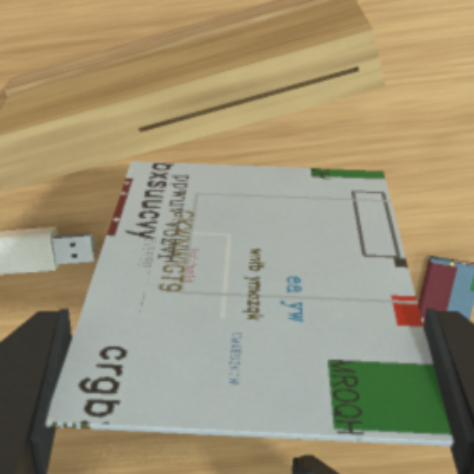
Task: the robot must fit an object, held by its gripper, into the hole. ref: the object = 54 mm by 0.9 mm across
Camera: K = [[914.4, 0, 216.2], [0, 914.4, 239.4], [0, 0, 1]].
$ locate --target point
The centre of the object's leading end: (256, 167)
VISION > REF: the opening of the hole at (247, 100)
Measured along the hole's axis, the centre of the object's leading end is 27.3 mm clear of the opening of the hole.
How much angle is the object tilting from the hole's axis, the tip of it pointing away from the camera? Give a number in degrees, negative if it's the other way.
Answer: -1

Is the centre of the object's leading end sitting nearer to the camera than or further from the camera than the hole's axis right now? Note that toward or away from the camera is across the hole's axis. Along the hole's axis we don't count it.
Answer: Further

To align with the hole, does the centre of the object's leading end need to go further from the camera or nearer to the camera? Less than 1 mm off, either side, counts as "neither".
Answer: Nearer

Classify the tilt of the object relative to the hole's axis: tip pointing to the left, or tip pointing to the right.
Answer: Right

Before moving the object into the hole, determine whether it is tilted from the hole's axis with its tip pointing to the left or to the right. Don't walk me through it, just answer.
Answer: Right

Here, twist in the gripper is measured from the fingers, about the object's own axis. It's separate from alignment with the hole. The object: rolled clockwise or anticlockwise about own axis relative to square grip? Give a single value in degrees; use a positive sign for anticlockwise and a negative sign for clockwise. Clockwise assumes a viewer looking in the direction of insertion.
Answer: -1

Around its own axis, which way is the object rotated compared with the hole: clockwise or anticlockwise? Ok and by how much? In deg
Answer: Clockwise, 17°

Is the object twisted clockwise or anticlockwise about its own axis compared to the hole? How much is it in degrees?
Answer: Clockwise, 17°

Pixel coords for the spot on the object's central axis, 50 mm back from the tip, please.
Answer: (252, 290)

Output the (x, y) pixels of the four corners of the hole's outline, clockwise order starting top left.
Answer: (142, 126), (353, 67), (354, 72), (143, 131)

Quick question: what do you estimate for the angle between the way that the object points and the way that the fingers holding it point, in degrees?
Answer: 6°

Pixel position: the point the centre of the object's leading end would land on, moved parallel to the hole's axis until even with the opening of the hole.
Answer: (252, 123)
